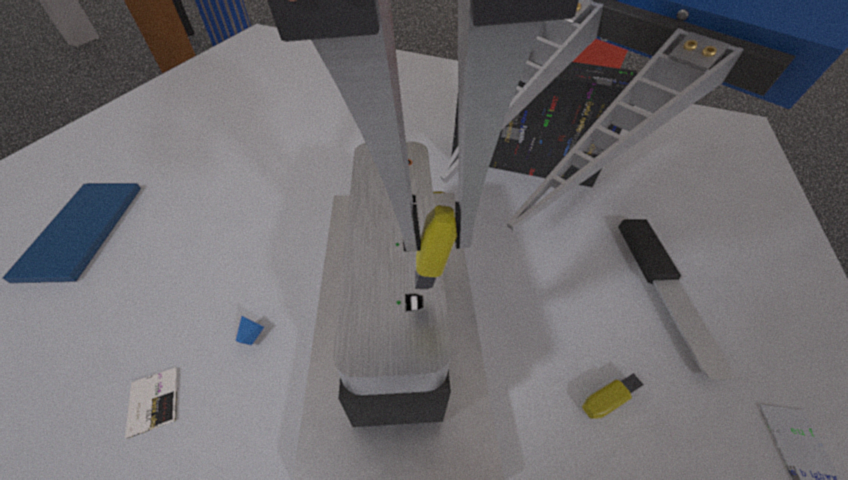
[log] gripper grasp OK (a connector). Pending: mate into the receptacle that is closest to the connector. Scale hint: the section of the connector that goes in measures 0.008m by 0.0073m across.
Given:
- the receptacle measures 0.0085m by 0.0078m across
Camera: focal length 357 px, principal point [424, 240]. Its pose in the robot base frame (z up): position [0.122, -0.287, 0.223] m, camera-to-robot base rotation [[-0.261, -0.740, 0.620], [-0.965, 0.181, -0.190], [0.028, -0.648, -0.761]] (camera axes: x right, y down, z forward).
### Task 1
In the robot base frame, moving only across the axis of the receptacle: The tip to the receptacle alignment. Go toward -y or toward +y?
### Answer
+y
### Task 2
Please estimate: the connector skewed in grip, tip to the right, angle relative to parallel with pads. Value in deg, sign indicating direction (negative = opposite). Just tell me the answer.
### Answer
-14
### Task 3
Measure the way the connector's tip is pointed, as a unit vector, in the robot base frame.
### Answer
[0.03, 0.14, -0.99]
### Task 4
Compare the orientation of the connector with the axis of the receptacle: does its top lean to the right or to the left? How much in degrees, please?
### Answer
8° right
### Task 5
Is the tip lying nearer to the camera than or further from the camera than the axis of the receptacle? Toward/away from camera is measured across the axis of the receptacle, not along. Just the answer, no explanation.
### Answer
further
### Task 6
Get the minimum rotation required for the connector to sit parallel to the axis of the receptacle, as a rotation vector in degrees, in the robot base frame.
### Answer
[-8, 2, 0]
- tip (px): [423, 281]
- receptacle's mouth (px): [414, 302]
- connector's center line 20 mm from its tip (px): [433, 251]
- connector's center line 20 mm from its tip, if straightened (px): [425, 250]
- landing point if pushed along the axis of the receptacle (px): [422, 297]
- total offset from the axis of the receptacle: 4 mm
